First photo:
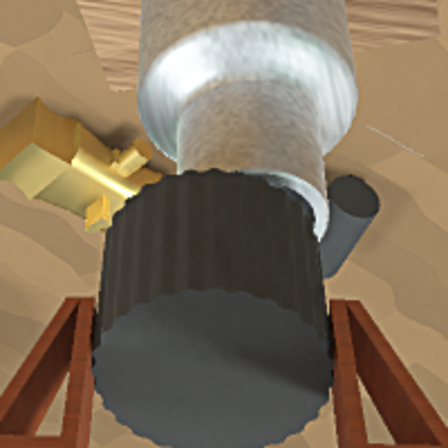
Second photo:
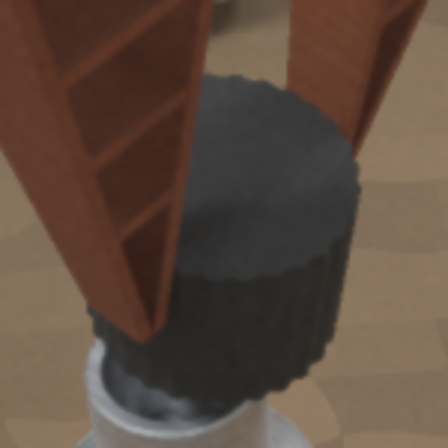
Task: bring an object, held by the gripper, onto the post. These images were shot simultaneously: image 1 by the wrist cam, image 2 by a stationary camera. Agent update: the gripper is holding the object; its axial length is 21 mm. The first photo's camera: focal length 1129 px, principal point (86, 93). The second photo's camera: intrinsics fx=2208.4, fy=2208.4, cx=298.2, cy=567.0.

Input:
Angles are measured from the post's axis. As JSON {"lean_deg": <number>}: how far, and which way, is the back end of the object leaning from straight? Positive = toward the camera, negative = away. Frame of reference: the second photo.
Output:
{"lean_deg": 7}
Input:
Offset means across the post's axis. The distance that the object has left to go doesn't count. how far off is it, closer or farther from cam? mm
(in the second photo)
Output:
farther, 3.0 mm
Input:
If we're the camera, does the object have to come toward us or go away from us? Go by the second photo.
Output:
toward us
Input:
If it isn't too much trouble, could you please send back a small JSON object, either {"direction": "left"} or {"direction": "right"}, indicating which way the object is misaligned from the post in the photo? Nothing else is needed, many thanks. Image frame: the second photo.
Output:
{"direction": "right"}
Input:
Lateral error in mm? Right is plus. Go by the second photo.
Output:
4.9 mm
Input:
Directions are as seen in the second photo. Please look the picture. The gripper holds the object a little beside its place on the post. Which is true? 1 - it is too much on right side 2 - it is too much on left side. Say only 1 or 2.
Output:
1
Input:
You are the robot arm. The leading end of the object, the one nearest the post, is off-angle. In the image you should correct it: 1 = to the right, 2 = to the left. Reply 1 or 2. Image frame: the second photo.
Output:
1
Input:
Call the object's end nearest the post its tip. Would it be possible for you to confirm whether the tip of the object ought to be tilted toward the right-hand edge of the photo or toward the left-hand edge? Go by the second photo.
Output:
It ought to be tilted toward the right-hand edge.
